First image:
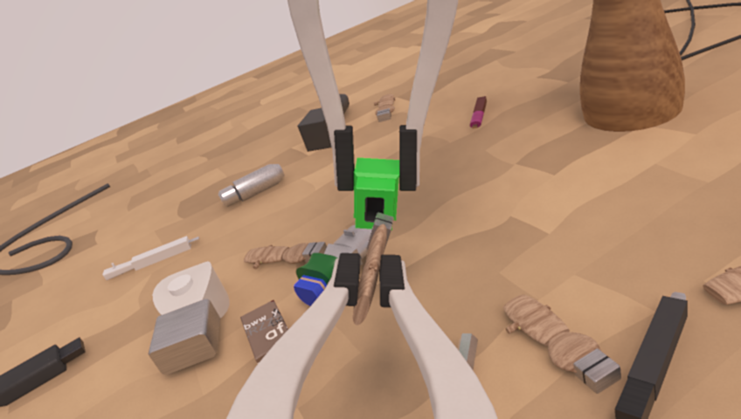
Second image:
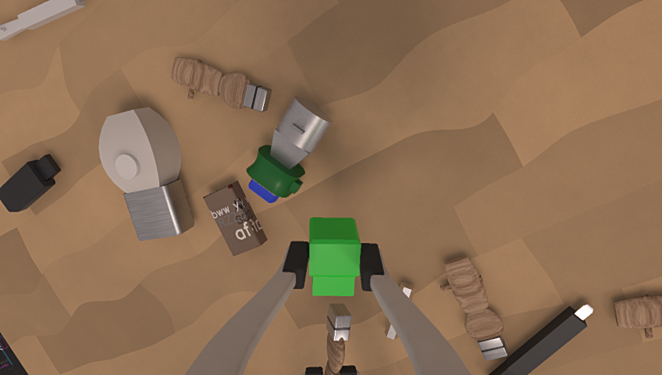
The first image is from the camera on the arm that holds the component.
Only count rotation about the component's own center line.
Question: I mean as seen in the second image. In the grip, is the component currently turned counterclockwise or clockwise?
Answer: Counterclockwise
